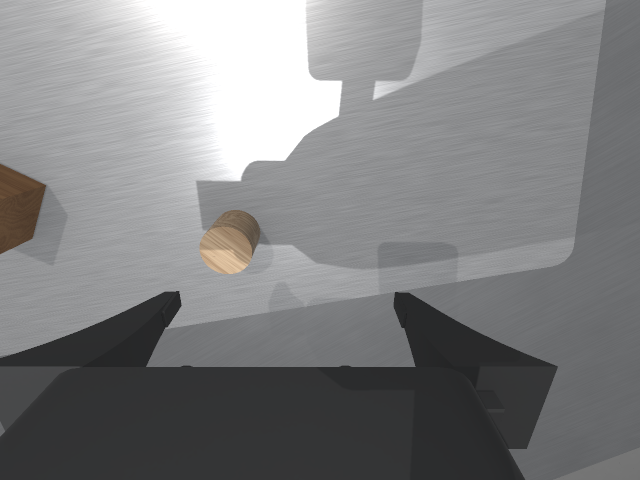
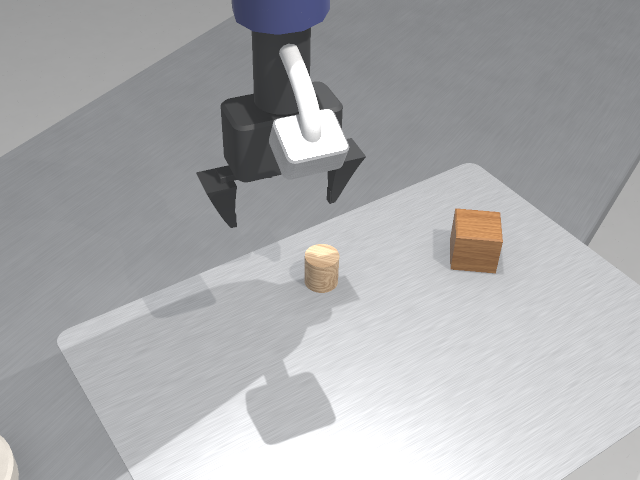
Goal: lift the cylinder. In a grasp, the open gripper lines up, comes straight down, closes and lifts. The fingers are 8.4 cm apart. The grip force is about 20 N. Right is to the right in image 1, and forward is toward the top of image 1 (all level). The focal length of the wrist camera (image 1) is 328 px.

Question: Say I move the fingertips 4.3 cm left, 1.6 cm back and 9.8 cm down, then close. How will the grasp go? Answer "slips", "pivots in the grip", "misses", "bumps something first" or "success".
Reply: success

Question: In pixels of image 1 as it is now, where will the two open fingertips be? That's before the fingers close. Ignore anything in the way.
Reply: [175, 239] and [298, 240]

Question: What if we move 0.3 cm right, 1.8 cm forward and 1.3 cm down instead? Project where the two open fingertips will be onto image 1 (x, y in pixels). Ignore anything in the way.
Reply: [193, 244] and [398, 245]

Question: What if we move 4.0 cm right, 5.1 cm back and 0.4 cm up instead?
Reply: [286, 399] and [473, 399]
